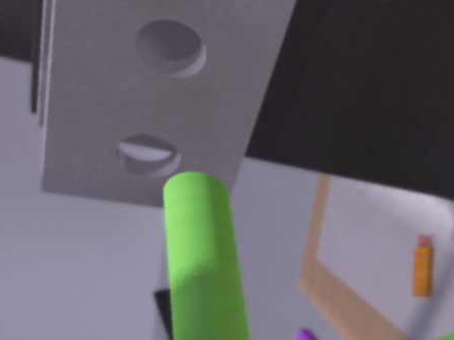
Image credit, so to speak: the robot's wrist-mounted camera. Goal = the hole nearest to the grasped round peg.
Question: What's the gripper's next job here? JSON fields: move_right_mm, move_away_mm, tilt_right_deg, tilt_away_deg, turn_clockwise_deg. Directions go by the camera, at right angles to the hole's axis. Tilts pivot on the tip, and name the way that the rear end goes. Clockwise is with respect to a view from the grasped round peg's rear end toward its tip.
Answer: {"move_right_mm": 1.2, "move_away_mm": -3.2, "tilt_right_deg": 4, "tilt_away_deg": 1, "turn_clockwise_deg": 0}
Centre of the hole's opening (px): [171, 50]
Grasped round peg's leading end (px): [197, 194]
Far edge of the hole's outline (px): [178, 78]
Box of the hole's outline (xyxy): [135, 19, 206, 78]
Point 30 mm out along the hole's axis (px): [194, 146]
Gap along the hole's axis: 38.8 mm
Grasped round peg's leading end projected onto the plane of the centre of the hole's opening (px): [168, 64]
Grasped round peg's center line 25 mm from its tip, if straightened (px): [221, 304]
